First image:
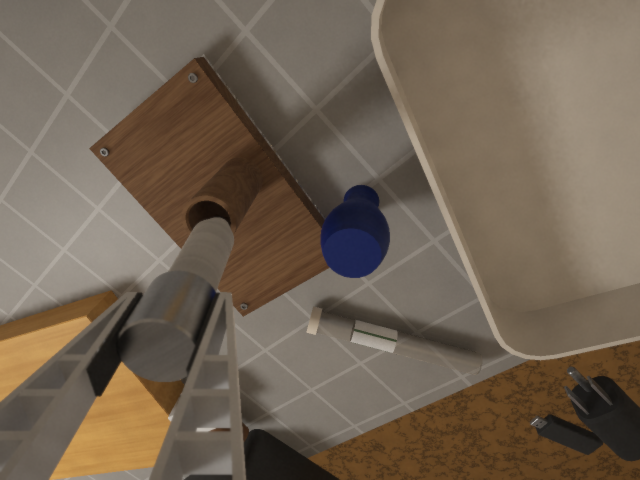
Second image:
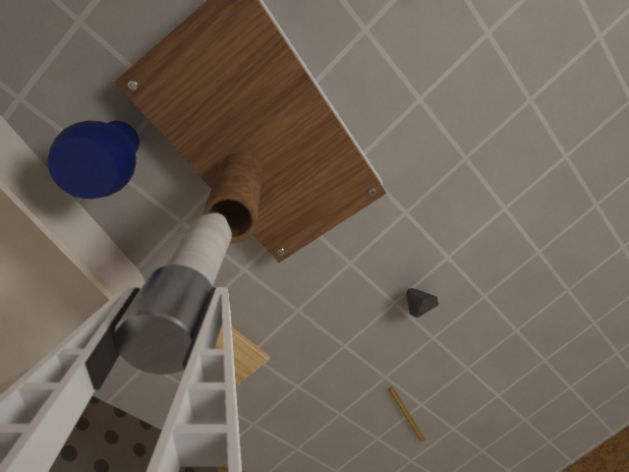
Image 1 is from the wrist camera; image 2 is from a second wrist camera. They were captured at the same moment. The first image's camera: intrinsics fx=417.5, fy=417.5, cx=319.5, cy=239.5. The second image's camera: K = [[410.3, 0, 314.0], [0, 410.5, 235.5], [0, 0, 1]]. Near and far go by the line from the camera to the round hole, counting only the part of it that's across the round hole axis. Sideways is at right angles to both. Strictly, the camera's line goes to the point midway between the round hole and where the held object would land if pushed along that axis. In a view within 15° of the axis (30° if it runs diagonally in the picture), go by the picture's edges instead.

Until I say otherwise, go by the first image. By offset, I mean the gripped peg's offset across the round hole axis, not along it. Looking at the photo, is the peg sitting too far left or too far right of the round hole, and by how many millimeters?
Too far right, 3.9 mm
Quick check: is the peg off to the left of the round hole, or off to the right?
It's off to the right.
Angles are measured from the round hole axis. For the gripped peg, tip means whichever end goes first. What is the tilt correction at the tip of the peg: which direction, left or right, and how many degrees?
Right, 4°
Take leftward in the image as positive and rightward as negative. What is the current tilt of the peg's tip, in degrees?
4°
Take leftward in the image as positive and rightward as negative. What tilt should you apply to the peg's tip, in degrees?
-4°
